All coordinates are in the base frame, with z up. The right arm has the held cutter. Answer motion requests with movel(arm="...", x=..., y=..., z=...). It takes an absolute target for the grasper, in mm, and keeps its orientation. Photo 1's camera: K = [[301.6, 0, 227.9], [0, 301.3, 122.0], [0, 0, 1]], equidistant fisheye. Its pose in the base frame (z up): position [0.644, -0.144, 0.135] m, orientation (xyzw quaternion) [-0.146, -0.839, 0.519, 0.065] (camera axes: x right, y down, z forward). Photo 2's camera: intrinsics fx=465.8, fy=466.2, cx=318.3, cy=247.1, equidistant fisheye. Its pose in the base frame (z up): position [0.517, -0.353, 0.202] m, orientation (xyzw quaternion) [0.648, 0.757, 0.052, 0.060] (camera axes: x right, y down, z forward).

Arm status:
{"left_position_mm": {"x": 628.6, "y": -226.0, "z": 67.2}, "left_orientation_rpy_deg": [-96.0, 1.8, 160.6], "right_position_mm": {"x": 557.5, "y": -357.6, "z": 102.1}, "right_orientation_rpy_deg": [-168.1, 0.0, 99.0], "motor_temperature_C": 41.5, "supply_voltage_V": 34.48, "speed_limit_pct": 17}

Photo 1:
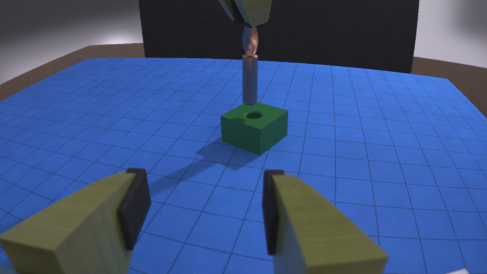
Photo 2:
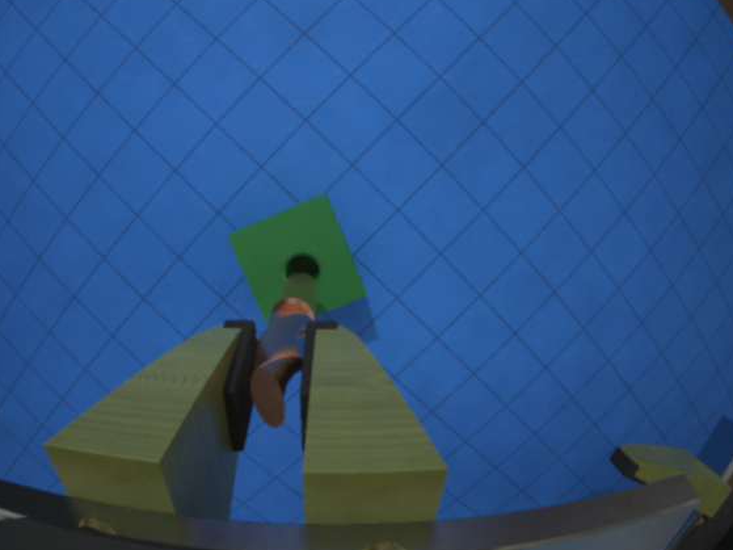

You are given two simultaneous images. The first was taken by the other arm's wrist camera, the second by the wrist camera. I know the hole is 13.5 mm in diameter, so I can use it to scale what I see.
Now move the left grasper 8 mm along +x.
movel(arm="left", x=636.6, y=-226.0, z=67.2)

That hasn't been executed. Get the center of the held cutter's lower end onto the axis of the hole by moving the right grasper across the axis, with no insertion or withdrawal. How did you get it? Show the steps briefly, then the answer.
Now at {"x": 557.5, "y": -357.6, "z": 102.1}
Move by {"x": -3.5, "y": -0.6, "z": 0.0}
x: 557.5 - 3.5 = 554.0
y: -357.6 - 0.6 = -358.2
z: 102.1 + 0.0 = 102.1
Final answer: movel(arm="right", x=554.0, y=-358.2, z=102.1)
